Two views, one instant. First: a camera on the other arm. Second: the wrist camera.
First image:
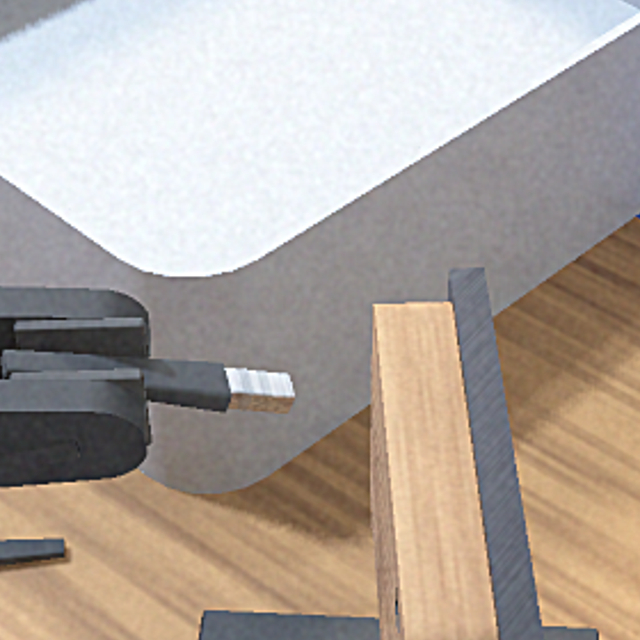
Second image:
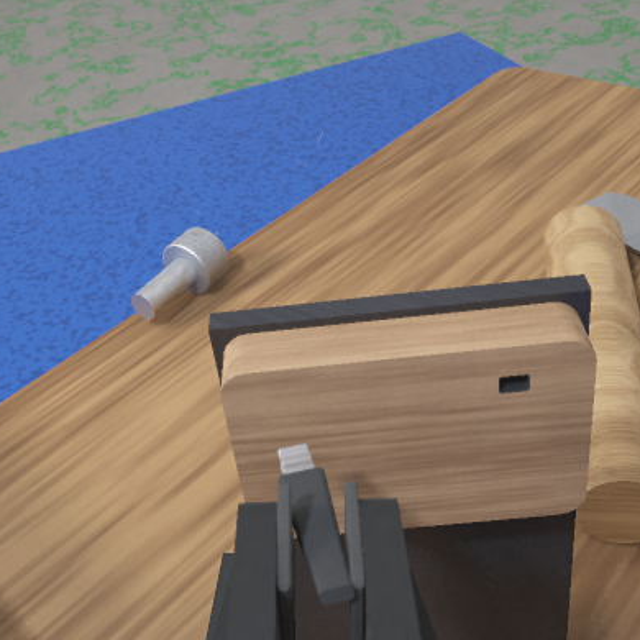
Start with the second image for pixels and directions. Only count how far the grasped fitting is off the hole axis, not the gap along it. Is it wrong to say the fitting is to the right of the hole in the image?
Yes
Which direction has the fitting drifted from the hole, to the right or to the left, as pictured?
It has drifted to the left.
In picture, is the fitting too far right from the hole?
No
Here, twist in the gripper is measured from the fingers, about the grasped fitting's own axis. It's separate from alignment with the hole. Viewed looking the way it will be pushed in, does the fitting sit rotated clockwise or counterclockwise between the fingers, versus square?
counterclockwise
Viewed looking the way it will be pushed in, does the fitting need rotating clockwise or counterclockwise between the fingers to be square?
clockwise
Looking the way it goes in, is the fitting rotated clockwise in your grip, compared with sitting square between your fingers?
No
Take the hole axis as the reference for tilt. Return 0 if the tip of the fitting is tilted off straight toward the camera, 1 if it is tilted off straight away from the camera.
1
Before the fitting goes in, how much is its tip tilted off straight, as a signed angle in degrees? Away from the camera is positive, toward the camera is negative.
+20°
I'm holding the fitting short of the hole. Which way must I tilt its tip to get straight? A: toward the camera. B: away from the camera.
A
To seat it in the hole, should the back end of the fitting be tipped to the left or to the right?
left
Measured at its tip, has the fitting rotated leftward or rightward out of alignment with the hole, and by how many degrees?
Leftward, 11°
